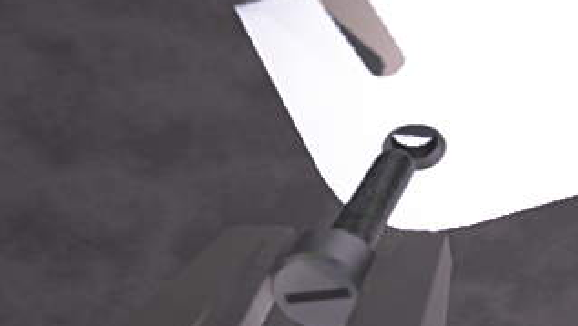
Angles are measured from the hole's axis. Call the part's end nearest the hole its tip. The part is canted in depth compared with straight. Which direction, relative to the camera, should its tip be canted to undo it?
Toward the camera
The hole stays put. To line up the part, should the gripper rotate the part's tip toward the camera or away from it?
Rotate the tip 6° toward the camera.
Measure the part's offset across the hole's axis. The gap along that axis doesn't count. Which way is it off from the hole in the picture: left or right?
Left
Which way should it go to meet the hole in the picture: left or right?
Right
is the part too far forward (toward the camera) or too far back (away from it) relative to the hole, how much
too far forward, 7 mm
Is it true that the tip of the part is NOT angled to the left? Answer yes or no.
yes
